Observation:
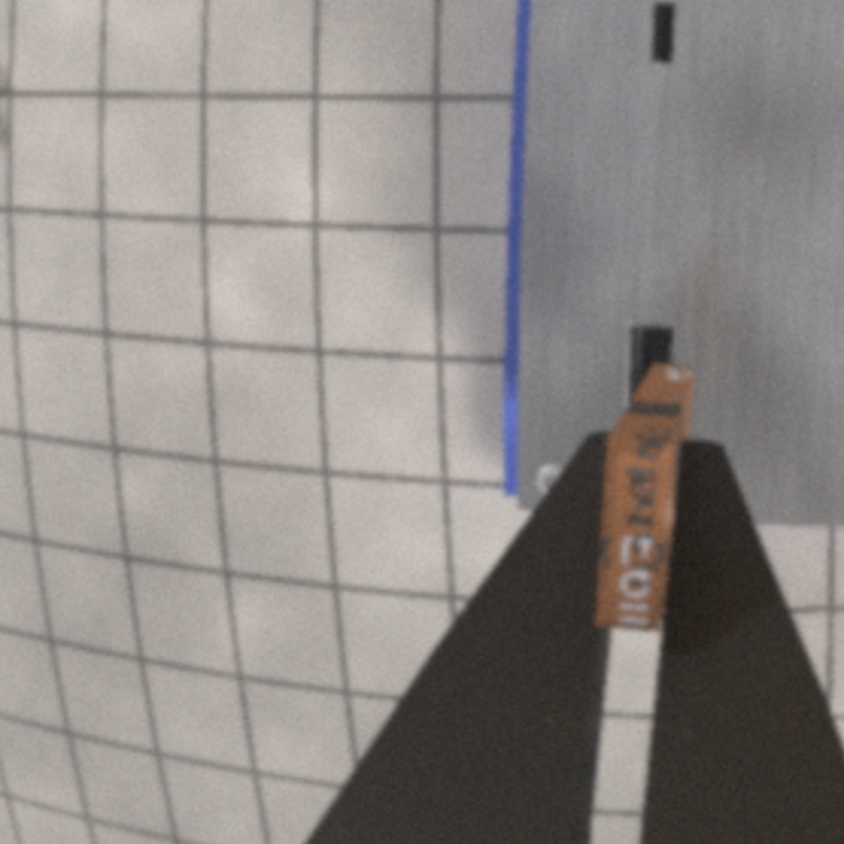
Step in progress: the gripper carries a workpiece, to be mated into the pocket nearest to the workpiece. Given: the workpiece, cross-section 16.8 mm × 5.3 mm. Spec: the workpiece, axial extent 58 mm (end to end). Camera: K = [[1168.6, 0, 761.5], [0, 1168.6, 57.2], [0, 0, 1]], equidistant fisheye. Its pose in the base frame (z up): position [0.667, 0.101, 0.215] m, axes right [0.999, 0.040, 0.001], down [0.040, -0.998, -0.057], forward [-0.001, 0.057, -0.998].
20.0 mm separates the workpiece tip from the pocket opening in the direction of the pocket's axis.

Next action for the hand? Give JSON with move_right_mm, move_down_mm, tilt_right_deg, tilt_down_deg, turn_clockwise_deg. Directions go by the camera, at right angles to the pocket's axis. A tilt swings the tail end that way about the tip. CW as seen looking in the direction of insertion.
{"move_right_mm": -4.5, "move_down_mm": -1.0, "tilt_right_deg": -1, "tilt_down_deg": 5, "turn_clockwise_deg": -2}
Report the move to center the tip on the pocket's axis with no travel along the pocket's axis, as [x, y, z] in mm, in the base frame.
[-4.6, 0.8, 0.0]
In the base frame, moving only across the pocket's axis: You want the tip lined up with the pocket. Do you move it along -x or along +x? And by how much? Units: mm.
4.6 mm -x
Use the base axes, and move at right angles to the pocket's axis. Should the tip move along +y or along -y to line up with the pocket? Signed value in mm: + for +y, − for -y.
0.8
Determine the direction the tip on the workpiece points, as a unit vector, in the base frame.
[-0.02, -0.10, -1.00]
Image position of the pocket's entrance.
[649, 386]
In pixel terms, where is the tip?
[670, 427]
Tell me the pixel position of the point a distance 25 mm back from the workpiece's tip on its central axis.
[658, 463]
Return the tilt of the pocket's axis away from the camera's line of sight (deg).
14
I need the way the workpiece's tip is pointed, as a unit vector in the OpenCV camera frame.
[-0.02, 0.15, 0.99]
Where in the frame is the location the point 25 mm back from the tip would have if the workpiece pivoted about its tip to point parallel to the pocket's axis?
[653, 483]
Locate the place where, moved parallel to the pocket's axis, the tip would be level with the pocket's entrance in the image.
[680, 393]
